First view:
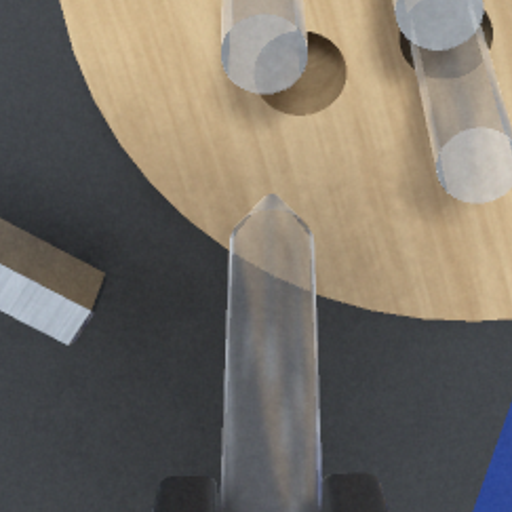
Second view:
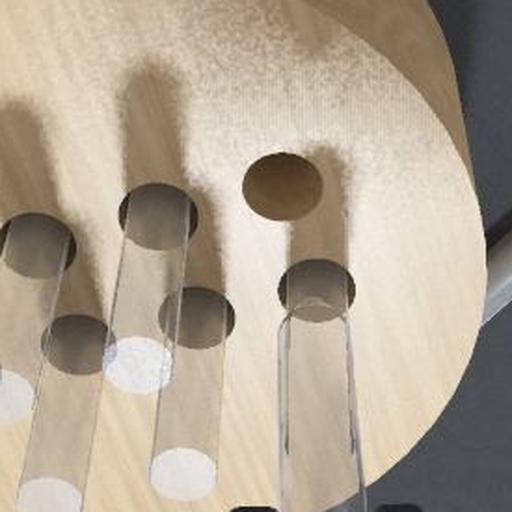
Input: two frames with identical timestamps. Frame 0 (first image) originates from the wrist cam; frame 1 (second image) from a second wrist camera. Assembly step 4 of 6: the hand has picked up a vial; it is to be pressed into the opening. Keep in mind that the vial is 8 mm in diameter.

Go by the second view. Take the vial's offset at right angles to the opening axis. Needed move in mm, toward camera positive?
-1.4 mm
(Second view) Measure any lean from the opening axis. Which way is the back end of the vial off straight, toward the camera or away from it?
Toward the camera, by 6°.
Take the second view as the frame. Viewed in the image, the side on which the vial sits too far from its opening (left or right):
Right
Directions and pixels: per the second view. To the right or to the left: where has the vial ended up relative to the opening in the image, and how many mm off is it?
To the right, 3.5 mm
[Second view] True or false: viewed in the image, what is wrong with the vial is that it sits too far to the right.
True
